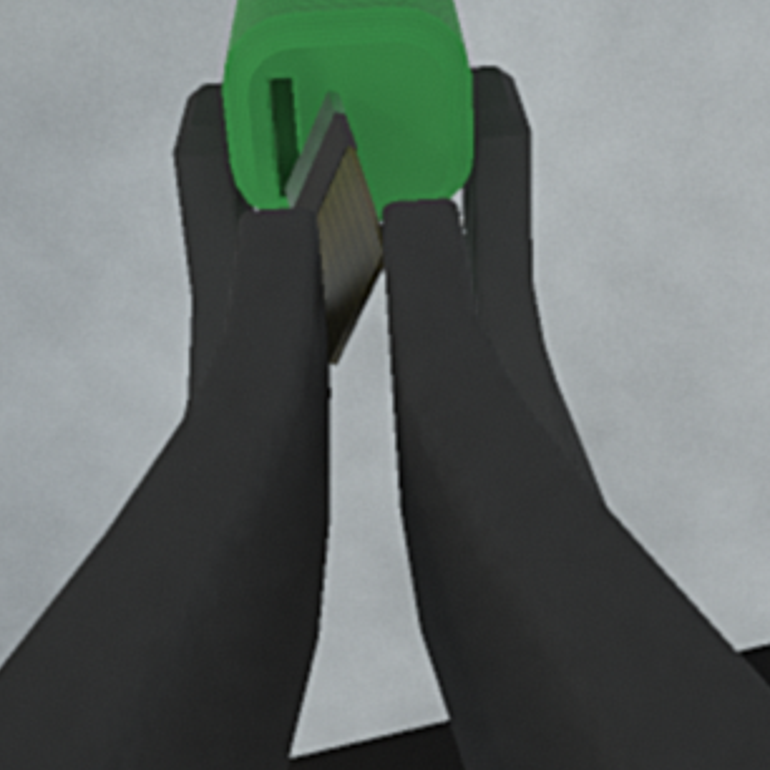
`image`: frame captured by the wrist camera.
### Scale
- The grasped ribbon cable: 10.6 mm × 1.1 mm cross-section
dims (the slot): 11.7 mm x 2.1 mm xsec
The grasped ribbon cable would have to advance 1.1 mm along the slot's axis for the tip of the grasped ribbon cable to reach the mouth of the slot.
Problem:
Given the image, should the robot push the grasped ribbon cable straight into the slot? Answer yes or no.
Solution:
No. Tilt the grasped ribbon cable's rear end 9.0 degrees left and 5.6 degrees towards the camera, pivoting on its tip. Twist it 25.3 degrees counterclockwise, as seen from its rear end. Move the grasped ribbon cable 0.0023 m left. Then guide it straight in.
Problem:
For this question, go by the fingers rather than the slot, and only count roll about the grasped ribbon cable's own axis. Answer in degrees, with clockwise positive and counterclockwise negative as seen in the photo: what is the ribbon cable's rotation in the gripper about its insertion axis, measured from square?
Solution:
+25.8°
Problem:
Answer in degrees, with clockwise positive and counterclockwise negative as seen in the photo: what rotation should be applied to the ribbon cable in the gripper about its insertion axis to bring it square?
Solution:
-25.8°
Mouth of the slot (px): [285, 140]
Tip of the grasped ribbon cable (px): [311, 141]
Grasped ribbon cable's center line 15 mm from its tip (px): [337, 232]
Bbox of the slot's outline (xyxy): [268, 78, 302, 199]
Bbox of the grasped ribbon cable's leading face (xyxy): [285, 89, 339, 192]
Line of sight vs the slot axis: 23.3 degrees
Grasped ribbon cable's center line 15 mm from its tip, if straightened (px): [309, 216]
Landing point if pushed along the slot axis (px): [311, 137]
